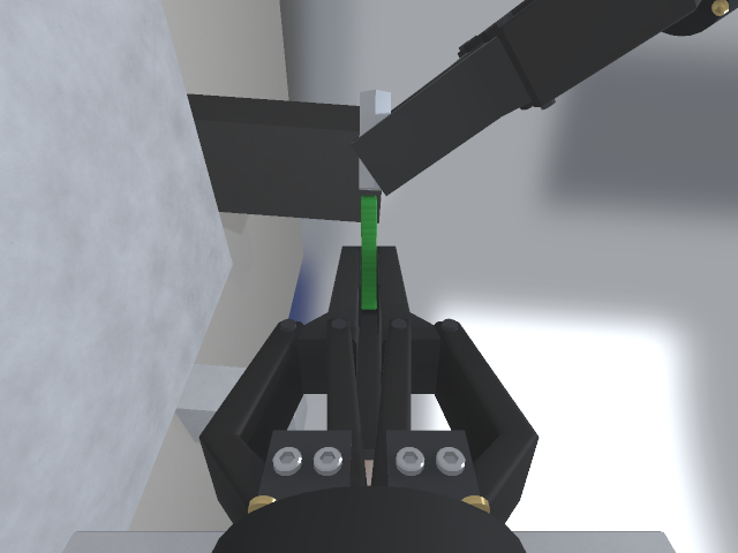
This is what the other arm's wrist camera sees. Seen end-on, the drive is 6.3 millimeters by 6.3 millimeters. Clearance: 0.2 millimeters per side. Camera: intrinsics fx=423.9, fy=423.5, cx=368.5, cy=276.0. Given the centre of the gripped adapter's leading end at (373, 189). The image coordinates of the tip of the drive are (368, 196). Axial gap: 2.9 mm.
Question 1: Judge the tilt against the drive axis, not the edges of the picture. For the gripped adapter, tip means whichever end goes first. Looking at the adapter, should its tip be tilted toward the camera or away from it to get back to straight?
away

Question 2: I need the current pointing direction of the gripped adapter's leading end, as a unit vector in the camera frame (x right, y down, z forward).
[-0.01, 0.99, 0.13]

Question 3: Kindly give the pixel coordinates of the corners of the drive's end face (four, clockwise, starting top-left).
(362, 194), (375, 194), (375, 197), (362, 197)

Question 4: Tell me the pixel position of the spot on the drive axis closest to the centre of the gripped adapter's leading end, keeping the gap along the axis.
(368, 188)

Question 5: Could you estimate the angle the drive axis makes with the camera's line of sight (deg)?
79.0°

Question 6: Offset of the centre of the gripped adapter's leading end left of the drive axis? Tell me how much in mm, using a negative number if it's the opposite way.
-2.0

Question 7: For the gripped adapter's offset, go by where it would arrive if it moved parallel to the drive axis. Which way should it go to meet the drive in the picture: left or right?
Left

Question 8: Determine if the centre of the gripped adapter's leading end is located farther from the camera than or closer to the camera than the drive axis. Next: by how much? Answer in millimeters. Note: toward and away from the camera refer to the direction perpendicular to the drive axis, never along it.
Can't tell exactly from this view: probably between 4.0 mm closer and 6.0 mm farther. A closer look or another angle would help.

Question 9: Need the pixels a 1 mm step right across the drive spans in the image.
2.5

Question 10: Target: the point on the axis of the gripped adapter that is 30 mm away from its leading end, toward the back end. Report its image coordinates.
(375, 110)

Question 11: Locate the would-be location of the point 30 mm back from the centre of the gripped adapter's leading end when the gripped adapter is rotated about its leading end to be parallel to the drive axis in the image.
(374, 107)

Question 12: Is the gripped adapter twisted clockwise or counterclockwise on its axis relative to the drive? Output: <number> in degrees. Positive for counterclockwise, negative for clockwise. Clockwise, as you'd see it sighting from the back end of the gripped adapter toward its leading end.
-29.7

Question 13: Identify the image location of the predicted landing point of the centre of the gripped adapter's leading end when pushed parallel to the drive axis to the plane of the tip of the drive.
(373, 196)

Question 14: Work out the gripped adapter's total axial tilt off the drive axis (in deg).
14.3°
